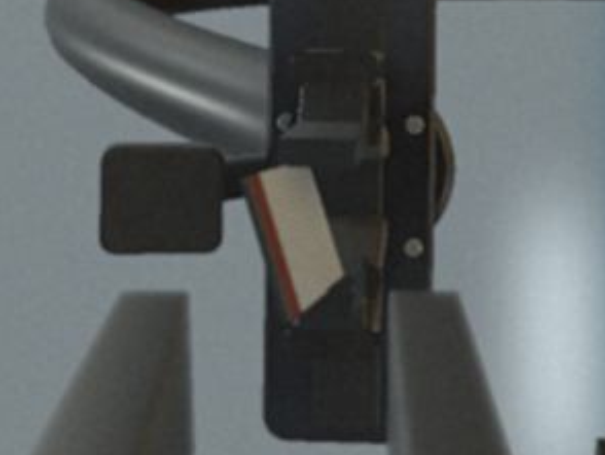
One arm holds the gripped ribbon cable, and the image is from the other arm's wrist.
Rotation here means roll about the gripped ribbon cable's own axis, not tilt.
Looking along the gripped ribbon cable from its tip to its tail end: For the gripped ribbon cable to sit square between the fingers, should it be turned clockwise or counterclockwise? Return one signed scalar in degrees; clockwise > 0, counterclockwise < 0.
18.6

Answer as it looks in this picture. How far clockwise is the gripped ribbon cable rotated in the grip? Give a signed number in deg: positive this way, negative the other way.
-18.6

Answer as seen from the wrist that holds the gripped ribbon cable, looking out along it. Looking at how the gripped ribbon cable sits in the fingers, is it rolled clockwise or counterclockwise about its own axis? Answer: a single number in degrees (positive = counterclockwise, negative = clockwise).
-18.6

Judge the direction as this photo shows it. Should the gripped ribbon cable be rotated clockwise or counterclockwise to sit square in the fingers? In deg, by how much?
Clockwise, 18.6°
